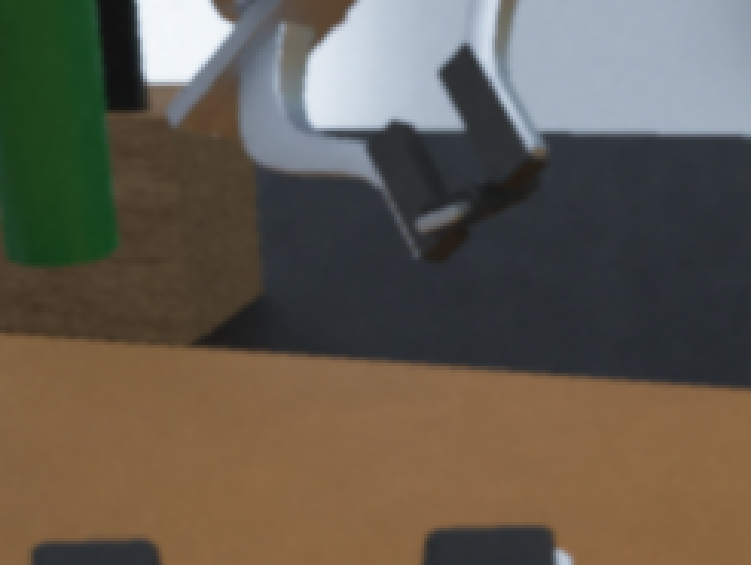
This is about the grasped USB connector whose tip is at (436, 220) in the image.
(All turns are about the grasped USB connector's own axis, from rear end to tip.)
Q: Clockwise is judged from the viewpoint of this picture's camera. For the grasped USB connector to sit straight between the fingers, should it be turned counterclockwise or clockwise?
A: Counterclockwise
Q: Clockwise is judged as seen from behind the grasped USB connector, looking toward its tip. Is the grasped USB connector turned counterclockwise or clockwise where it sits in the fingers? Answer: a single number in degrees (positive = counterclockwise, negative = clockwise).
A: +20
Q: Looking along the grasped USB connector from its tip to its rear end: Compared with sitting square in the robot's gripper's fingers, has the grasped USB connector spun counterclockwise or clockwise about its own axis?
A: Clockwise
